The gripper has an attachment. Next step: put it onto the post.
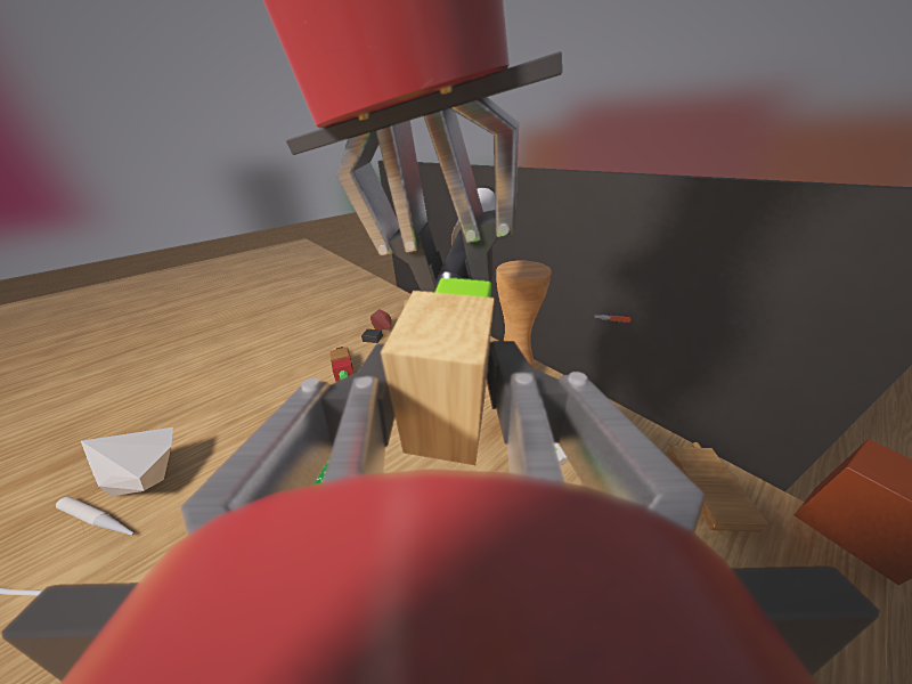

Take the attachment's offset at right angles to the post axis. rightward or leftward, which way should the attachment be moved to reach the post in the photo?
leftward

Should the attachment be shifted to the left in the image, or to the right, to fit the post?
It should be shifted to the left.

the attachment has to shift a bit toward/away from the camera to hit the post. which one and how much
away, 4.5 mm

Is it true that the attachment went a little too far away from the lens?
No
